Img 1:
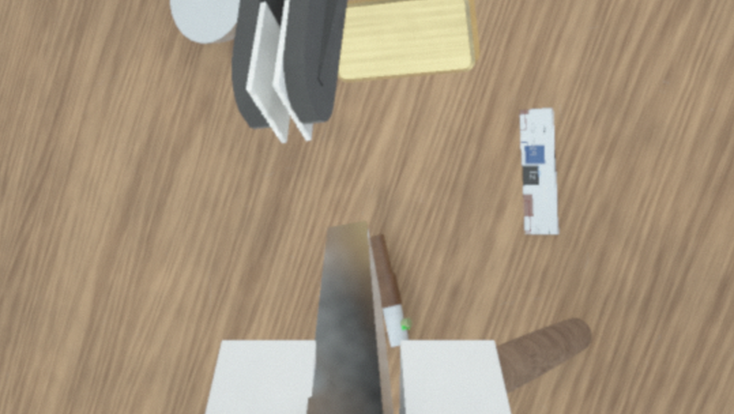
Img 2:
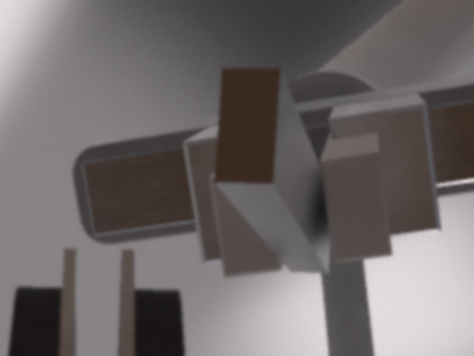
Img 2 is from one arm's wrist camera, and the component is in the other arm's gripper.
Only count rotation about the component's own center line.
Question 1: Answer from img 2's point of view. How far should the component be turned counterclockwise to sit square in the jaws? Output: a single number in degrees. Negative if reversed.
10

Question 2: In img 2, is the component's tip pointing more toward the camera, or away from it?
Toward

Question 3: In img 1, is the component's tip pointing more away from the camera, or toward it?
Away
